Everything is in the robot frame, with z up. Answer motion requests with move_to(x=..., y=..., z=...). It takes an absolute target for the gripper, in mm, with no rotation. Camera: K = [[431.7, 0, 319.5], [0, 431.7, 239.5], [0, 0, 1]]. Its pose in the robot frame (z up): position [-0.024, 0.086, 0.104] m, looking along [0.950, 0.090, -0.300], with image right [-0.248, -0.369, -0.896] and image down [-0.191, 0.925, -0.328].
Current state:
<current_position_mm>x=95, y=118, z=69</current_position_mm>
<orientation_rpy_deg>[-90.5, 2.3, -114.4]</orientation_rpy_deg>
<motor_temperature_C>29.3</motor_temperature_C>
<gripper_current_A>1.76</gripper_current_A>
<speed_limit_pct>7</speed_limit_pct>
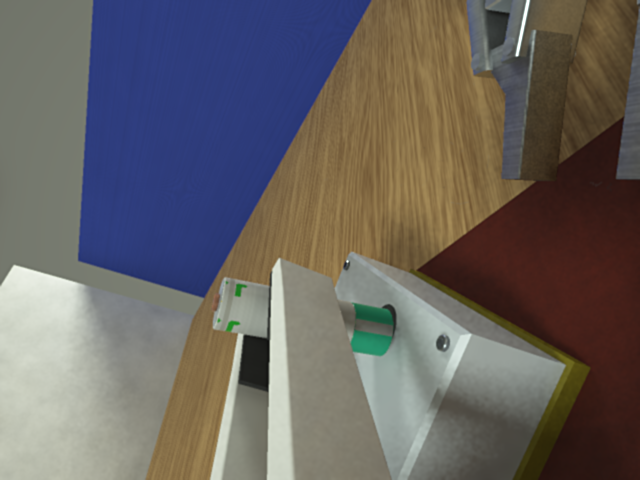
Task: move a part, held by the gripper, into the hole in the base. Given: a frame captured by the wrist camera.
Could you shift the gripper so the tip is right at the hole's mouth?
move_to(x=98, y=117, z=68)

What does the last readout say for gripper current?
1.76 A
